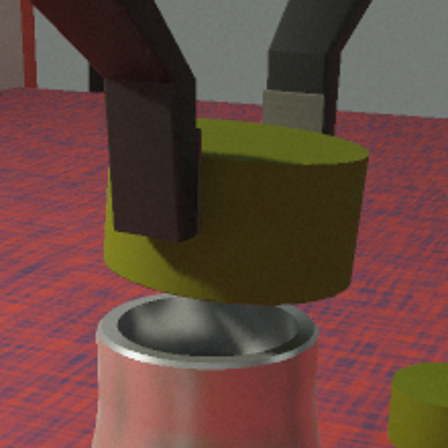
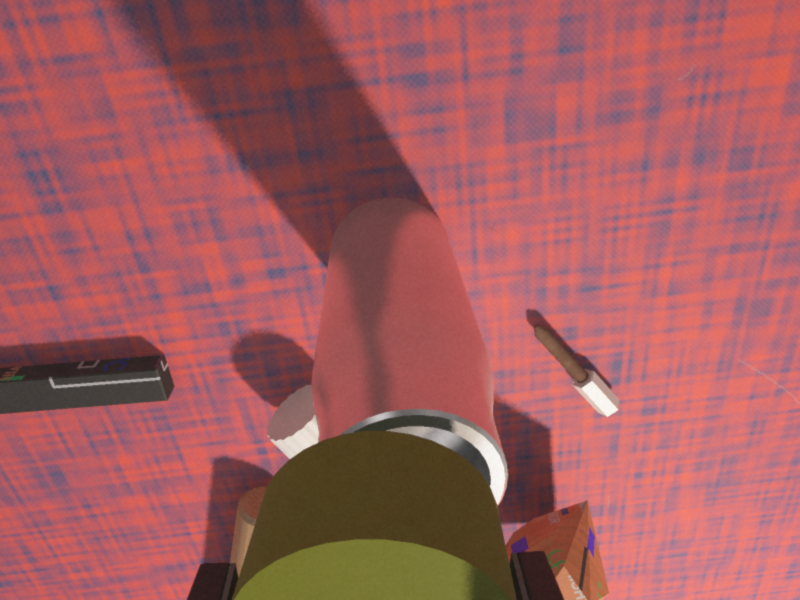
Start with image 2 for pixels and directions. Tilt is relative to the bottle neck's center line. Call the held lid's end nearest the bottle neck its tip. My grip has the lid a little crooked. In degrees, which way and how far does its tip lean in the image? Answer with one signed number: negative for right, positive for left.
-3°
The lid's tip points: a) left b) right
b
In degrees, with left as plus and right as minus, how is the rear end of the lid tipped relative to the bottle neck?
+3°
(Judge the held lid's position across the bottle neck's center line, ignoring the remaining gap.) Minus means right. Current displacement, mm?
6.5 mm
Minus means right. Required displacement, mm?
-6.5 mm
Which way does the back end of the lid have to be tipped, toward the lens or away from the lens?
Away from the lens
